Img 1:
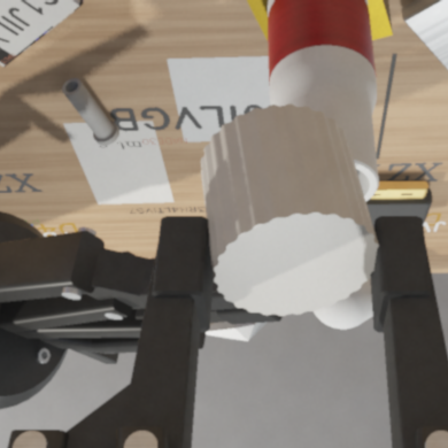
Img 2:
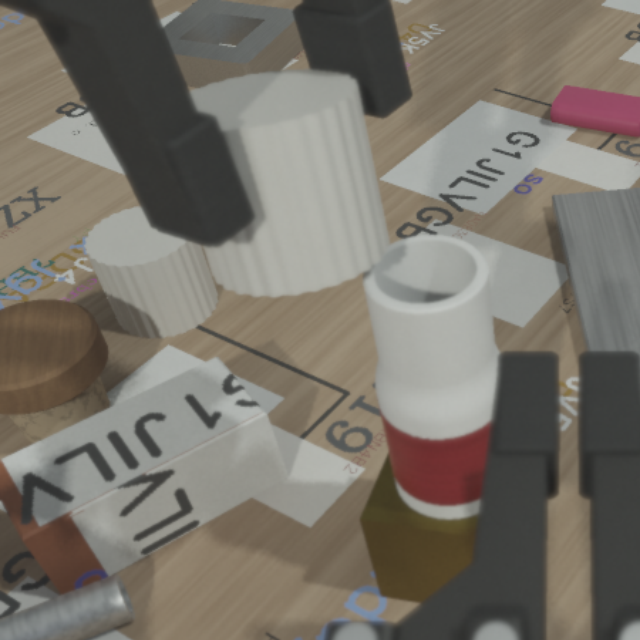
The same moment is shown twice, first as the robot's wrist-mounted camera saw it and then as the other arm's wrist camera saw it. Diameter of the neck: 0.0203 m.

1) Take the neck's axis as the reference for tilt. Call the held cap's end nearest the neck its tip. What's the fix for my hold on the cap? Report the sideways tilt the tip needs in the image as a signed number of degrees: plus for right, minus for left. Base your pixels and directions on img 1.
7.7°
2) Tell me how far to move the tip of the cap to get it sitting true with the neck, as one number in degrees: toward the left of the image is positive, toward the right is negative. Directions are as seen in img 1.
-7.7°
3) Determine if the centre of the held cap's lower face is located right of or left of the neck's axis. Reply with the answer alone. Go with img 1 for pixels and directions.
Left
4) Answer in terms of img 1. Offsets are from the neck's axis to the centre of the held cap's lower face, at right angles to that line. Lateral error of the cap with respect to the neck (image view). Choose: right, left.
Left
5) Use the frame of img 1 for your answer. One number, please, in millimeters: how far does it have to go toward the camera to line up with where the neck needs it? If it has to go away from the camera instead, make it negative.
-16 mm
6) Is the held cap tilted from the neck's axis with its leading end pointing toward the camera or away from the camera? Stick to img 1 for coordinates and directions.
Away
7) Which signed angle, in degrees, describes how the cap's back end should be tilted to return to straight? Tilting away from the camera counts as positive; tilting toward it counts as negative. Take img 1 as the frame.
+8.9°
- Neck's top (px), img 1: [329, 188]
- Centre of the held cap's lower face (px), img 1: [275, 162]
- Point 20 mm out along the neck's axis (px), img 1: [334, 275]
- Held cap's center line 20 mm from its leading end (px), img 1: [293, 247]
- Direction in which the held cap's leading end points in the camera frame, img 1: [-0.16, -0.80, 0.58]
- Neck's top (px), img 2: [425, 270]
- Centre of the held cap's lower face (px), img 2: [302, 254]
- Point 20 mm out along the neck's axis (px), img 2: [409, 161]
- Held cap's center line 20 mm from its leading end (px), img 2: [268, 128]
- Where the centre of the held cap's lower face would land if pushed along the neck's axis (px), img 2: [308, 277]
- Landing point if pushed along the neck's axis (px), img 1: [275, 143]
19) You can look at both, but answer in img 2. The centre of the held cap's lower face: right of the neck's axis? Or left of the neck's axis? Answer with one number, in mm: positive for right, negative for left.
-18
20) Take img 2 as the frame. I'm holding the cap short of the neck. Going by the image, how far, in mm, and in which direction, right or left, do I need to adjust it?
18 mm, right
